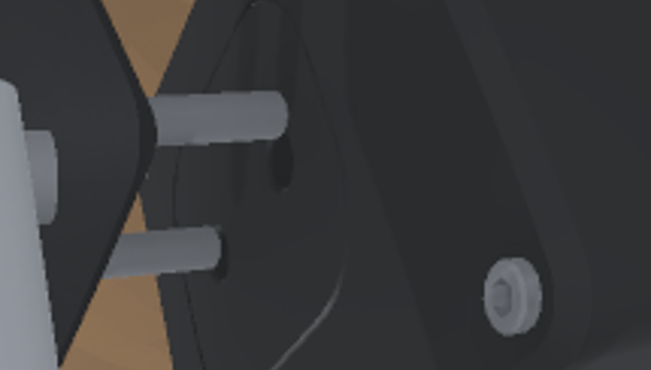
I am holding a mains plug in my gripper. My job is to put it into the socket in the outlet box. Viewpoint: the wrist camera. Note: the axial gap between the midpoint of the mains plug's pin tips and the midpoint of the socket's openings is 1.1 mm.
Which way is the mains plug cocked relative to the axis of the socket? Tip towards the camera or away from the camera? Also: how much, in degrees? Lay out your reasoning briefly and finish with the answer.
If it were straight, the mains plug would be seen about 67° from end-on
It's seen about 60° from end-on
Its tail end leans 67 - 60 = 7° towards the camera, so its tip points away from the camera
Answer: 7 degrees away
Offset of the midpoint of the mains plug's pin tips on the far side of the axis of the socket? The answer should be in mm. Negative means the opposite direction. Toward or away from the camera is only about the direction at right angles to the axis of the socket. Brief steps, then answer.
Tip at (245, 184), socket at (246, 210)
Gap along the axis ≈ 1.1 mm
Pushed straight in, it lands at (255, 183)
Its miss has a component of 9.9 px towards the camera
Scale that way ≈ 3.96 px/mm
Offset = 9.9 / 3.96 = 2.5 mm
Answer: -2.5
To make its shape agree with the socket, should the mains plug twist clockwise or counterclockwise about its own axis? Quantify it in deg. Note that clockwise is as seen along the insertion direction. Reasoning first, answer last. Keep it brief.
Across its tip, its midline runs from (237, 168) to (253, 200)
Matched to the socket, that would run from (239, 166) to (251, 203)
So it's rolled about 11° counterclockwise
Answer: 11 degrees clockwise
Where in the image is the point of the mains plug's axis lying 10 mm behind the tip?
(153, 191)
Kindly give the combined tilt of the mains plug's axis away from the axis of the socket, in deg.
7
